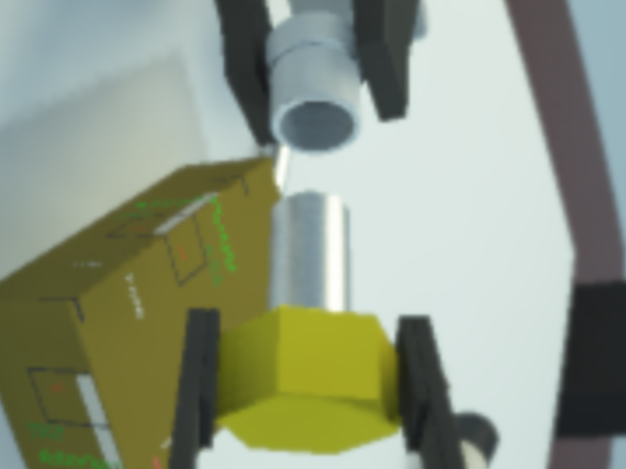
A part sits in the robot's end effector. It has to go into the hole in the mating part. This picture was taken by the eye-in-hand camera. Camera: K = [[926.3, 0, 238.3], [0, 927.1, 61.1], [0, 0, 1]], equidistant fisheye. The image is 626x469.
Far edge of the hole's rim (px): [317, 151]
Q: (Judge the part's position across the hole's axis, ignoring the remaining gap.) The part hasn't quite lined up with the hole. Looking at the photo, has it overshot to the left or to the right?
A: It has overshot to the left.
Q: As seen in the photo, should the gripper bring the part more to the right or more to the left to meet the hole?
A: It should bring it more to the right.
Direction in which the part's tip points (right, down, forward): [0.05, -0.74, 0.67]
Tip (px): [310, 209]
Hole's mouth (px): [316, 126]
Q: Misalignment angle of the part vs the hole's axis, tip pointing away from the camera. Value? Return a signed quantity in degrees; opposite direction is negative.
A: -4
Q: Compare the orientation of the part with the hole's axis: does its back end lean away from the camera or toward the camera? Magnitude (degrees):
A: 4 degrees away
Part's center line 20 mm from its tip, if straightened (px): [311, 305]
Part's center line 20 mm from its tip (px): [309, 309]
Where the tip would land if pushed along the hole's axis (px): [308, 103]
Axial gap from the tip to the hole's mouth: 26 mm
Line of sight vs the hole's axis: 48 degrees
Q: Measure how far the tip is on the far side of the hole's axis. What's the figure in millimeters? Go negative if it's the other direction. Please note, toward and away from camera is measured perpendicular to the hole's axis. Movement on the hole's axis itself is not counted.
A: -7
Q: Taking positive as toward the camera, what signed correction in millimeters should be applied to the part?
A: -7 mm
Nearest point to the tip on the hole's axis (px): [319, 232]
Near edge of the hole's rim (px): [316, 100]
